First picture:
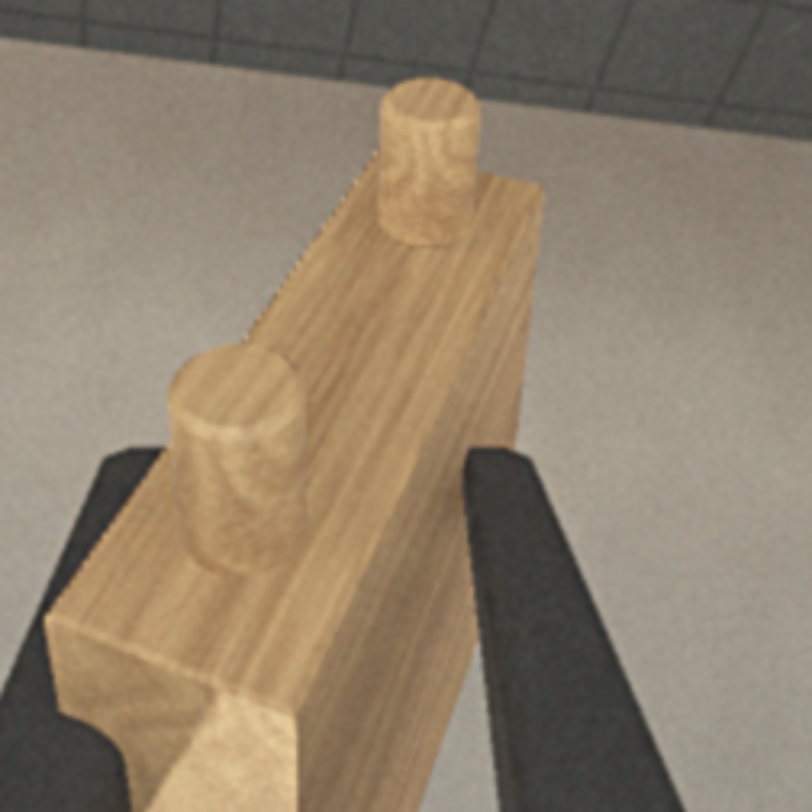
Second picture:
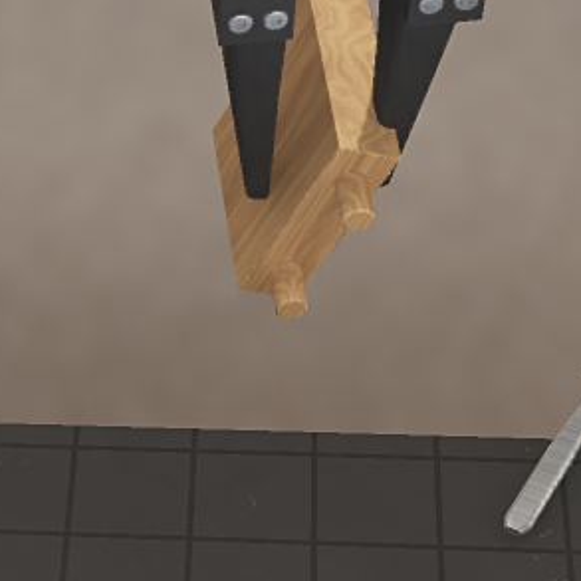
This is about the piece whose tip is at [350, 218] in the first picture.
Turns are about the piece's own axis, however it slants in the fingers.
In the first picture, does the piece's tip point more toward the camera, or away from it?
toward

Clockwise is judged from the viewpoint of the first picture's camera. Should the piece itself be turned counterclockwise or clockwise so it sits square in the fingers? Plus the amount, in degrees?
23° counterclockwise

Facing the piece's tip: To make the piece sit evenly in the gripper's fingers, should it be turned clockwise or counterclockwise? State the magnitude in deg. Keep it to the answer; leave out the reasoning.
23° counterclockwise

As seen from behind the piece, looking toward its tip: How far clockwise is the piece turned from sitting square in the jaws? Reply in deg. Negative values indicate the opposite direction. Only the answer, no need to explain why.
-23
